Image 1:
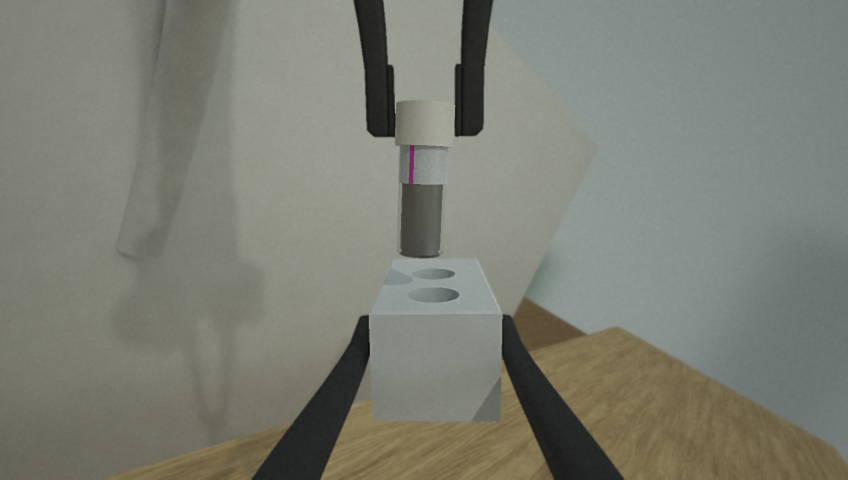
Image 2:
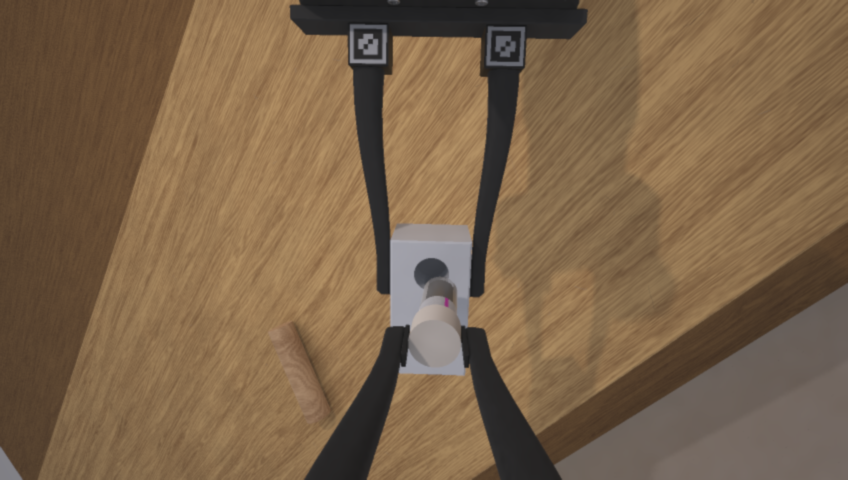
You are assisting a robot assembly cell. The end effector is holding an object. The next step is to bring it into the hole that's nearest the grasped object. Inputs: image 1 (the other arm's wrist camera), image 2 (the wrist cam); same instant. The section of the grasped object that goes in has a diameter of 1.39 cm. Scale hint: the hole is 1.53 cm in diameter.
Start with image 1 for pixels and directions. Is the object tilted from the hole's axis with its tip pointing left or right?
left

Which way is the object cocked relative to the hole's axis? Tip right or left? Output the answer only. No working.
left

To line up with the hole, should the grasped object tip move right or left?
right

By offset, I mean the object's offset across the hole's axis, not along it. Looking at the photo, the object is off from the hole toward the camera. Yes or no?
No

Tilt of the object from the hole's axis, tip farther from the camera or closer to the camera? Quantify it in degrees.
0°
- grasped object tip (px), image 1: (419, 253)
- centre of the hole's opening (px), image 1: (433, 294)
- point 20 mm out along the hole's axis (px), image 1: (432, 227)
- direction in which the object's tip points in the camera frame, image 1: [-0.04, 0.98, 0.17]
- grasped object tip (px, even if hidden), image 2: (440, 291)
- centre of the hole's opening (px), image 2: (431, 274)
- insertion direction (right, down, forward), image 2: [0.03, -0.27, 0.96]
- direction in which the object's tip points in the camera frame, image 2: [0.08, -0.27, 0.96]
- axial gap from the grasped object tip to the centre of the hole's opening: 12 mm
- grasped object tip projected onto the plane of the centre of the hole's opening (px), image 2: (440, 281)
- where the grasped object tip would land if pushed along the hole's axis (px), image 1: (420, 291)

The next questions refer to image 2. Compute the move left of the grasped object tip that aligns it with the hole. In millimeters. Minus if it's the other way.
4
